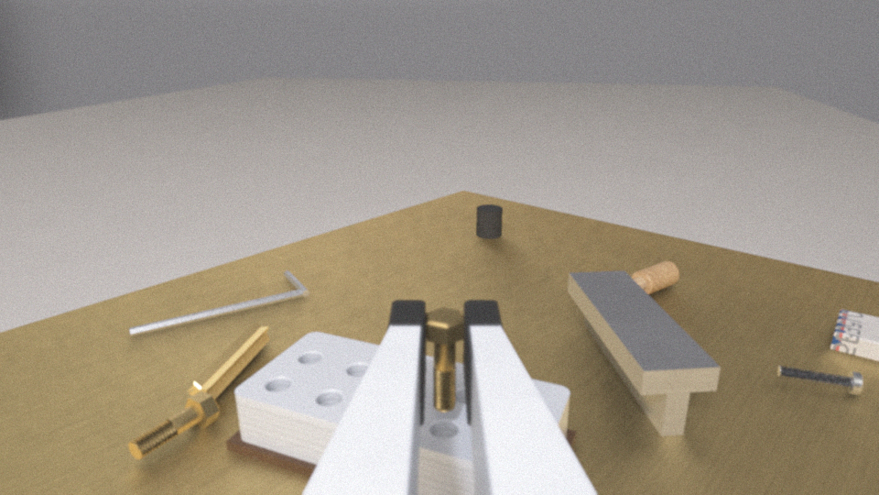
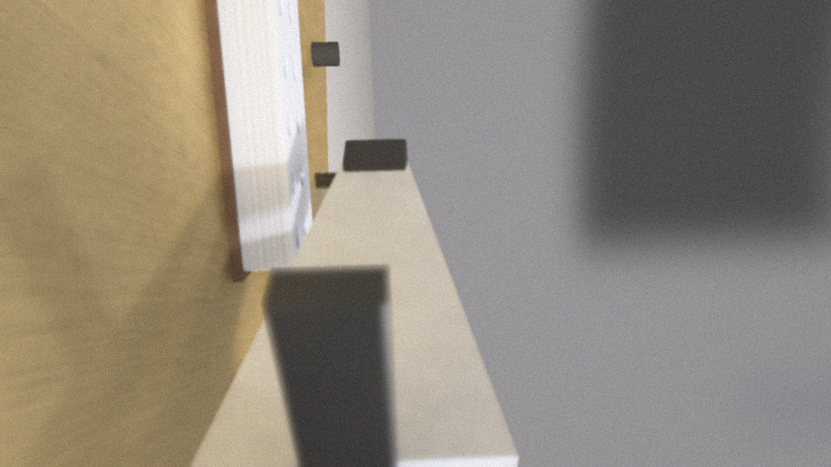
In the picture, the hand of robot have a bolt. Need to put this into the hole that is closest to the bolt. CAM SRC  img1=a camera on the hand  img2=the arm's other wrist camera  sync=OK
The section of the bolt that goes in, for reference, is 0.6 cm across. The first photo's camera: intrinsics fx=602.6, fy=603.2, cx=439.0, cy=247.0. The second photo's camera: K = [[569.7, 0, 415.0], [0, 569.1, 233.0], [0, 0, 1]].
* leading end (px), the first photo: [444, 405]
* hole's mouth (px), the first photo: [444, 428]
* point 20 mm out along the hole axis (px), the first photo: [444, 362]
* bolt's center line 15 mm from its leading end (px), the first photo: [444, 356]
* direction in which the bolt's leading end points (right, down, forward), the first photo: [0.00, 0.94, 0.35]
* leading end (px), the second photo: [315, 180]
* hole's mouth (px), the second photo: [293, 182]
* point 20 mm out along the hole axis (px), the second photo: [356, 180]
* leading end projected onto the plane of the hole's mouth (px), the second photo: [294, 181]
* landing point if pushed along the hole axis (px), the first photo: [444, 427]
